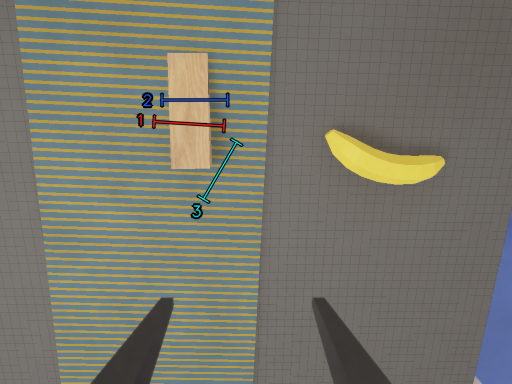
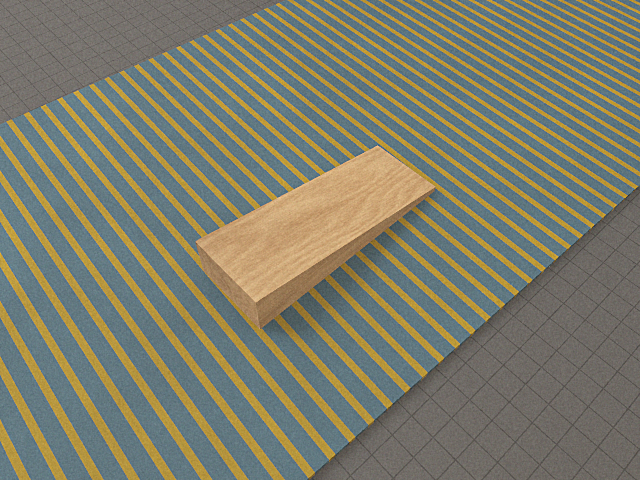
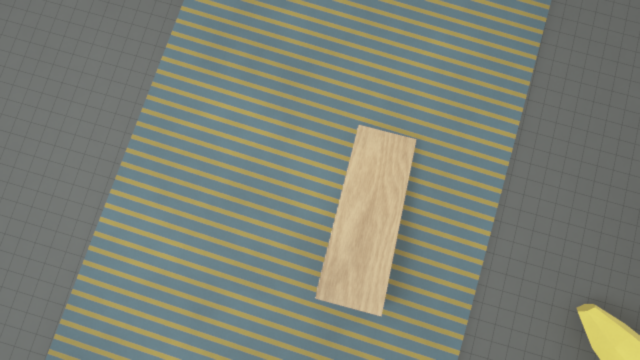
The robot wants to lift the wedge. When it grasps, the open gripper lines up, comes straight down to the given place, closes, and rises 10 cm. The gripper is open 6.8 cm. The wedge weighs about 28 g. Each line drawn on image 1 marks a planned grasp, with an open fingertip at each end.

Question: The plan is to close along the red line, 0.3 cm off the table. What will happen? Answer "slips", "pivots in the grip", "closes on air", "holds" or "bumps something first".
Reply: holds
